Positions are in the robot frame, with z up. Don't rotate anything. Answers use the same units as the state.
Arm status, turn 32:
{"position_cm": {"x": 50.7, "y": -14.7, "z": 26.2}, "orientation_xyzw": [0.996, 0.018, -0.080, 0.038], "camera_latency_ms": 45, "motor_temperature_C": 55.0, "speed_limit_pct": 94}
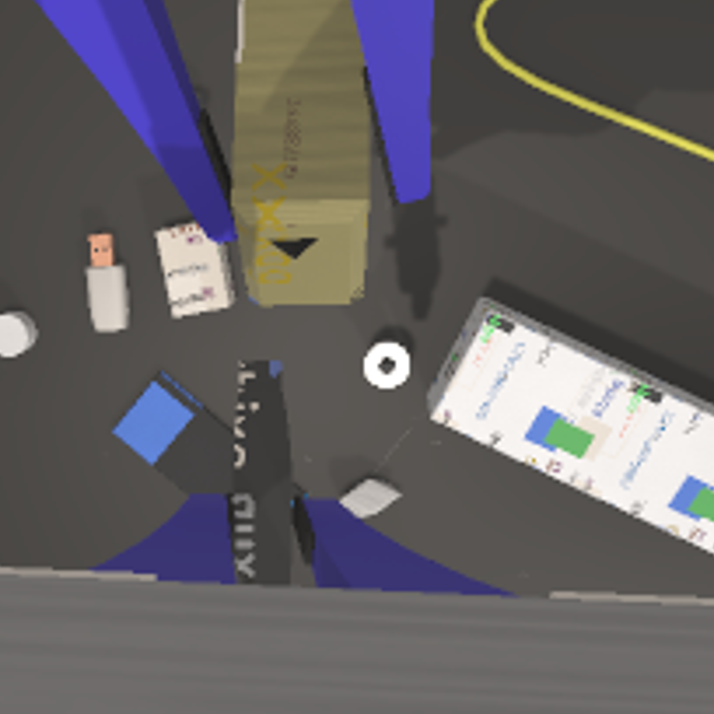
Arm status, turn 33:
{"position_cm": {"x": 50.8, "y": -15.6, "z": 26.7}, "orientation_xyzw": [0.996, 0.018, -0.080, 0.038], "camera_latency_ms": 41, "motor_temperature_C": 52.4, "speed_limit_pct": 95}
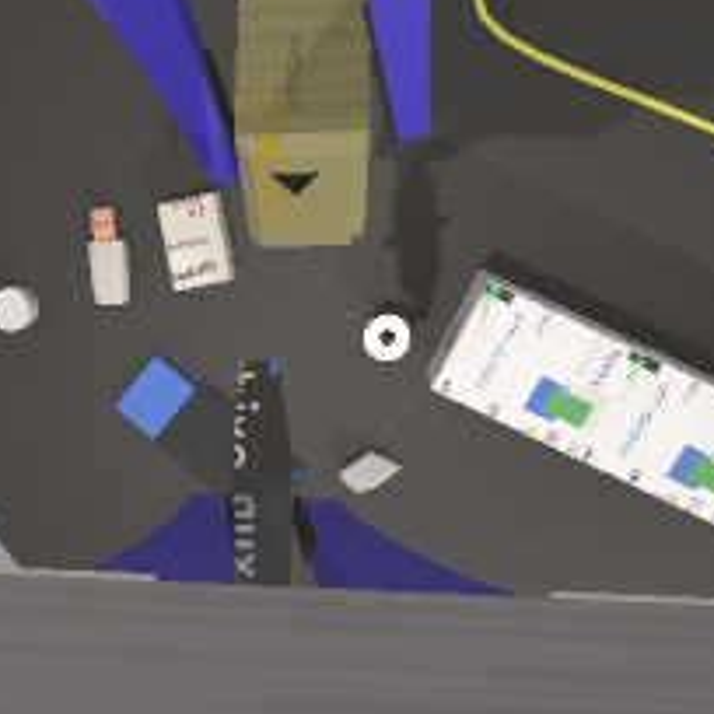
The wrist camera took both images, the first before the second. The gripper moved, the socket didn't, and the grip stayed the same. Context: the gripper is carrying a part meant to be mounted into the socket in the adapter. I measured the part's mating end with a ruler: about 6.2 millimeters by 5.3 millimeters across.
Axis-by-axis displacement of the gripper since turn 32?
{"x": 0.1, "y": -0.9, "z": 0.5}

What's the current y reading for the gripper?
-15.6 cm
